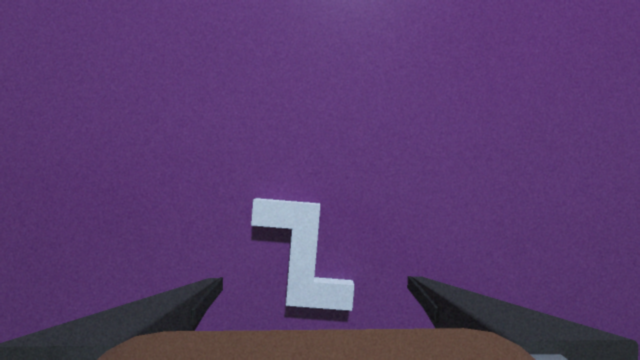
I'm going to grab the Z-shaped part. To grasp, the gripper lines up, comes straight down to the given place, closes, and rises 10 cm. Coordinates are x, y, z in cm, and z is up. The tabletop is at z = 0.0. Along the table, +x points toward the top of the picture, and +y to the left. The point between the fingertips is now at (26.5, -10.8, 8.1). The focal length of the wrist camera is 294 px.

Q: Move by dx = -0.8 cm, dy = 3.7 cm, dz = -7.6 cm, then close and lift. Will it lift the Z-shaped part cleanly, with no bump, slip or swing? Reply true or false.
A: true

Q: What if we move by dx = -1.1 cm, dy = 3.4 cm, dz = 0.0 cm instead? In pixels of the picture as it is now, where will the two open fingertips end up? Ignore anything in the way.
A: (154, 305) and (338, 304)

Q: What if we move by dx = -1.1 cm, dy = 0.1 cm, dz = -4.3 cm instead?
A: (242, 274) and (384, 273)

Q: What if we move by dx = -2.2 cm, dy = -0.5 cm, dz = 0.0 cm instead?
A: (233, 327) and (416, 325)

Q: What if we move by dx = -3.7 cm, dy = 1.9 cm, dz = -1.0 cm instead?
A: (193, 344) and (365, 342)

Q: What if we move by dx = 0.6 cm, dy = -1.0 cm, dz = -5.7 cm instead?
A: (263, 244) and (395, 243)

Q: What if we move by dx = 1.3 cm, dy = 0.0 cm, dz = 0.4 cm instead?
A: (220, 259) and (409, 258)

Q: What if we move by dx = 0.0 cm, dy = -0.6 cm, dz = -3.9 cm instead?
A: (251, 260) and (397, 259)
